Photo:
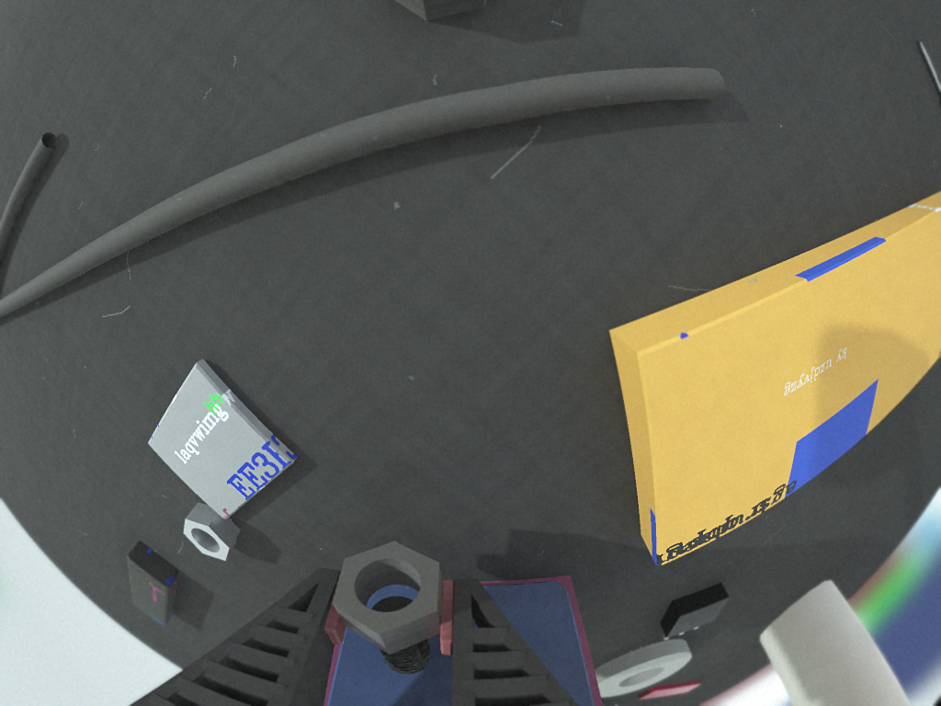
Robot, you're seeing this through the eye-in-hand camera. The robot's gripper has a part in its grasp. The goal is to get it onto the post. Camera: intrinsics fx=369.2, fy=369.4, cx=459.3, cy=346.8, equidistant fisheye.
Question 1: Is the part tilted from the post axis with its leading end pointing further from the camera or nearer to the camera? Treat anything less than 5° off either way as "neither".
neither
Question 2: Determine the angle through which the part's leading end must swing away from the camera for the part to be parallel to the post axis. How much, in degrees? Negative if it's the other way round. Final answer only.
-1
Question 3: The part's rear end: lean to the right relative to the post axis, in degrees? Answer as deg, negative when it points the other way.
-3
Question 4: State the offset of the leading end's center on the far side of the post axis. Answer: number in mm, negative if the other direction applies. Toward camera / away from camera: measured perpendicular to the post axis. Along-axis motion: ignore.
1
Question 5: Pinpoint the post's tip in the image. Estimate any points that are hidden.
(395, 616)
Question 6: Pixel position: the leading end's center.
(395, 608)
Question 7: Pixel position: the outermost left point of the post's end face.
(369, 621)
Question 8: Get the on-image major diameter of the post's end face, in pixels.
55 px
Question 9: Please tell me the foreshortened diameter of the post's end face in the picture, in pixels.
44 px
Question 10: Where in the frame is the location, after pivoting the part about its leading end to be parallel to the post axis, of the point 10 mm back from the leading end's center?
(389, 583)
